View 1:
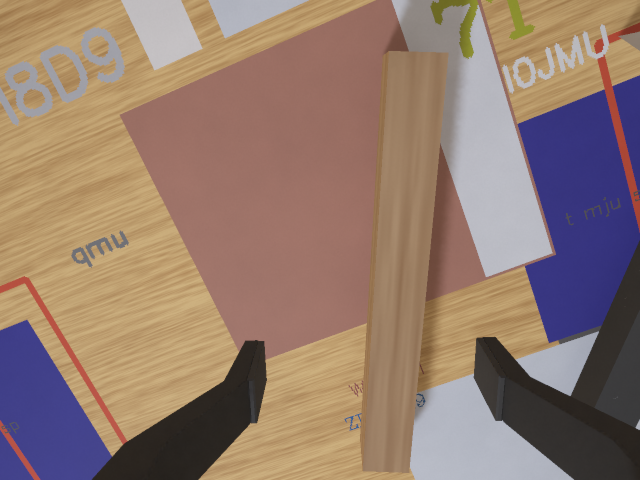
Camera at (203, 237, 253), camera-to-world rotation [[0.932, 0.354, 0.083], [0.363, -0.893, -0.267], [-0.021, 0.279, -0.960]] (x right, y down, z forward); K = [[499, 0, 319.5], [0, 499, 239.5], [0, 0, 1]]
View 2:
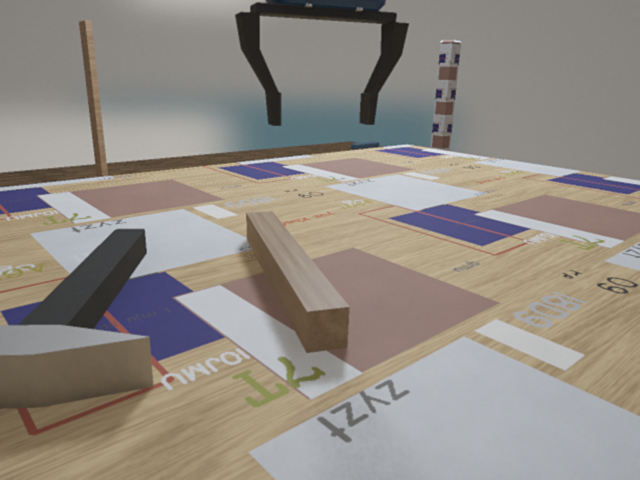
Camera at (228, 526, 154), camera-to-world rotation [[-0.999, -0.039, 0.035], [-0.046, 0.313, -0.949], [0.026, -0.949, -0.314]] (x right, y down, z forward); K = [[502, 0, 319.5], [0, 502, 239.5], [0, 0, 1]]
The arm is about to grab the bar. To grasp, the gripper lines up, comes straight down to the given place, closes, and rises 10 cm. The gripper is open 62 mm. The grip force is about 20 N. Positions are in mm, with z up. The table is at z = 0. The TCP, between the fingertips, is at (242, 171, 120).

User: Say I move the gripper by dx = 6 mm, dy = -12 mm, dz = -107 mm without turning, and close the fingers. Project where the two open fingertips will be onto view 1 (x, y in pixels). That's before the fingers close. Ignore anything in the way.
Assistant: (296, 277) and (417, 275)

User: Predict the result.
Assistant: A finger hits the bar on the way in.
